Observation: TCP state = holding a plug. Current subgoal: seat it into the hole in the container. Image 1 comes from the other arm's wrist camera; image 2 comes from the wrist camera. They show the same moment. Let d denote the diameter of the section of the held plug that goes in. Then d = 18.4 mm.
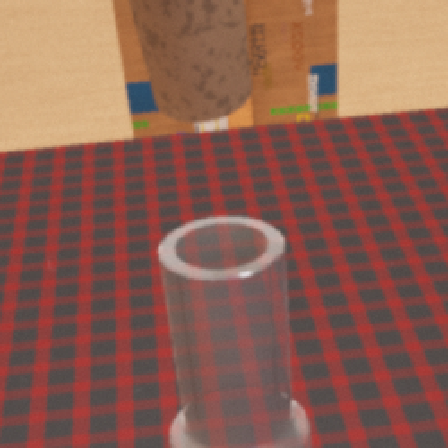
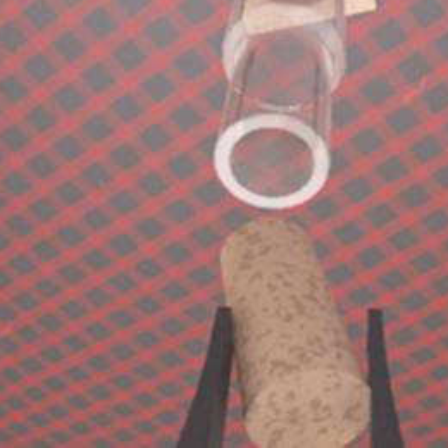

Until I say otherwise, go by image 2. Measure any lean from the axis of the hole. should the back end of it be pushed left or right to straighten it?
left

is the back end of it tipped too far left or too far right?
right

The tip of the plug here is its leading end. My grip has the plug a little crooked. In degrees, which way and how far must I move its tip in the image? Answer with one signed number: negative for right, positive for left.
-12°

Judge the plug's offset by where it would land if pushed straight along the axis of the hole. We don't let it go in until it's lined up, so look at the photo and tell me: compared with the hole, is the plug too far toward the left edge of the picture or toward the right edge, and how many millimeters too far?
Toward the right edge, 1 mm

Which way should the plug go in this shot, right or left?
It should go left.

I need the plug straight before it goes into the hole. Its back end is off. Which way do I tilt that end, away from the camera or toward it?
Away from the camera.

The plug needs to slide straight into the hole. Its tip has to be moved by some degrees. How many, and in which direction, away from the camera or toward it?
6 degrees, toward the camera.

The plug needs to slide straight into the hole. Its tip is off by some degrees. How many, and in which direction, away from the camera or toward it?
6 degrees, away from the camera.
